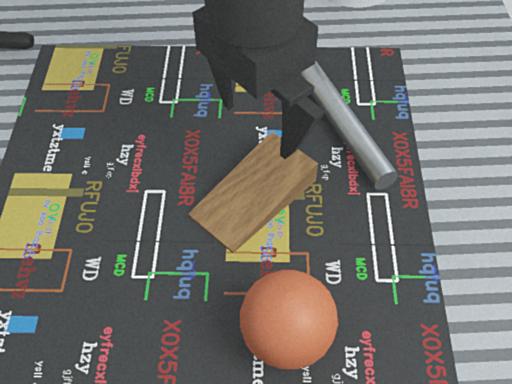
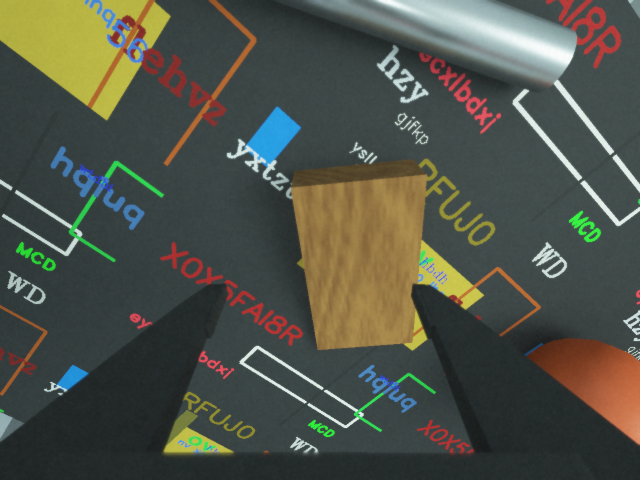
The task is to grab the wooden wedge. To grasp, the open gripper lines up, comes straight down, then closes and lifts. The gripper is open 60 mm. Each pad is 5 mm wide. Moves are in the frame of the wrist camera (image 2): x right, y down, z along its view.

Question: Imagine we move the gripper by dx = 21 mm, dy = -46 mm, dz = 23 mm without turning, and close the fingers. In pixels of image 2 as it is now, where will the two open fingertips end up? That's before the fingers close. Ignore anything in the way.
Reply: (295, 161) and (450, 162)

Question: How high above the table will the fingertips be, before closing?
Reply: 9 mm

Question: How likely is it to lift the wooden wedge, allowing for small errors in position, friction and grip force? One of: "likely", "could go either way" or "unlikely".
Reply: unlikely

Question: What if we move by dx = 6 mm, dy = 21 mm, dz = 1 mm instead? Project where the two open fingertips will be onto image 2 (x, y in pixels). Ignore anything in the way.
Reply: (247, 353) and (429, 353)

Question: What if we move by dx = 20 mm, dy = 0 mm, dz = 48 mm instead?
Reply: (296, 275) and (428, 275)

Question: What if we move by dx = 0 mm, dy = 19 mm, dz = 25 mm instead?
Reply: (243, 329) and (396, 329)

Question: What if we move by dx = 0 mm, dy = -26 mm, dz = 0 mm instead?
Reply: (227, 209) and (411, 210)

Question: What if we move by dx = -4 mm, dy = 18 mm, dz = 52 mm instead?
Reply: (246, 312) and (376, 312)

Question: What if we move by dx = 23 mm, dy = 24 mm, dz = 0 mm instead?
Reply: (297, 364) and (481, 364)

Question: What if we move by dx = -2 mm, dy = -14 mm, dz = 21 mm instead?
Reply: (235, 245) and (392, 245)
